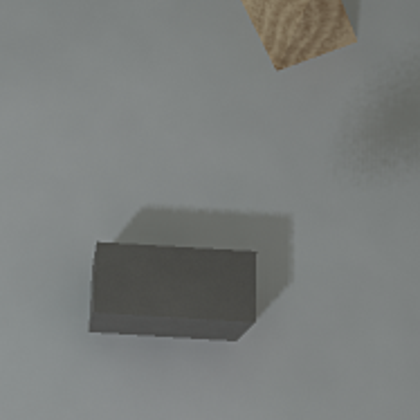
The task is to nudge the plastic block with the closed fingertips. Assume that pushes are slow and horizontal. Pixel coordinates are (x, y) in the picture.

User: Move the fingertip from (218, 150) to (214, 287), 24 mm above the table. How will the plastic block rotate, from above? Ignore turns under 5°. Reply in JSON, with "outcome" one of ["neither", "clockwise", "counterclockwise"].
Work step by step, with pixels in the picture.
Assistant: In the picture, it goes mostly down.
The center of mass is at (169, 293). Projected to the push's height, it's at (173, 285).
The push's line passes right of the center of mass.
Pushing down, right of the center of mass, turns it clockwise.
Answer: {"outcome": "clockwise"}
